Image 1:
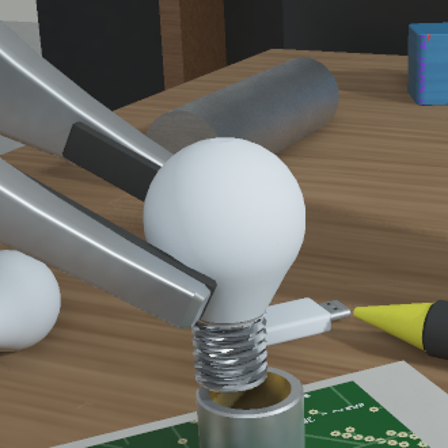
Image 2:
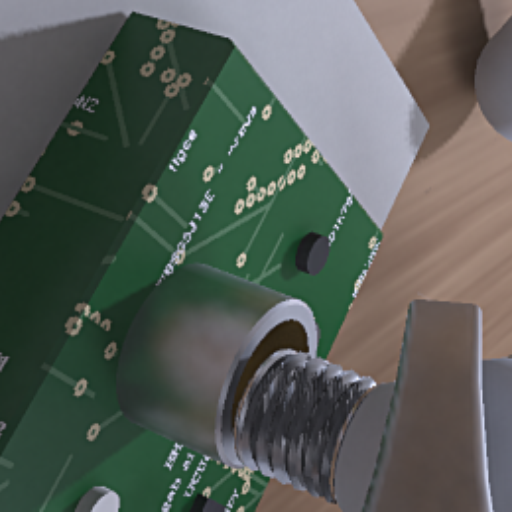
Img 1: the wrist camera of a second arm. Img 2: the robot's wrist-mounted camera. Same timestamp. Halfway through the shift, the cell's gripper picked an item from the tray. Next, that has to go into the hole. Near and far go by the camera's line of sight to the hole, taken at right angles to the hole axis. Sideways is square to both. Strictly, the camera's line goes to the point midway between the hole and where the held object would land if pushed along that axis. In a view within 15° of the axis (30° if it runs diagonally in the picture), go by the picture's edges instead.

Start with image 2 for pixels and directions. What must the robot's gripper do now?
Move the item 2.0 mm toward the top of the picture and 2.4 mm away from the viewer. Then guide it straight in.
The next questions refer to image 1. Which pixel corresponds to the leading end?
[231, 377]
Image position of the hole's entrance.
[249, 389]
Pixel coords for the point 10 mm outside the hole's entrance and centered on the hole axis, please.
[247, 332]
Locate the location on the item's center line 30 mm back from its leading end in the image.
[224, 198]
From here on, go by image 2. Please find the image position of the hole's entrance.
[271, 384]
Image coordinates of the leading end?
[267, 405]
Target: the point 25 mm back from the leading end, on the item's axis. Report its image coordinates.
[489, 494]
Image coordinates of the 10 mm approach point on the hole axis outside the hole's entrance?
[353, 418]
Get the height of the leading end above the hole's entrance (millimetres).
1.7 mm
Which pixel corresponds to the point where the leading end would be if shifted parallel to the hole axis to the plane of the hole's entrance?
[253, 399]
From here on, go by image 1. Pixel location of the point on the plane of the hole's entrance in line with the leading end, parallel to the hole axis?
[231, 387]
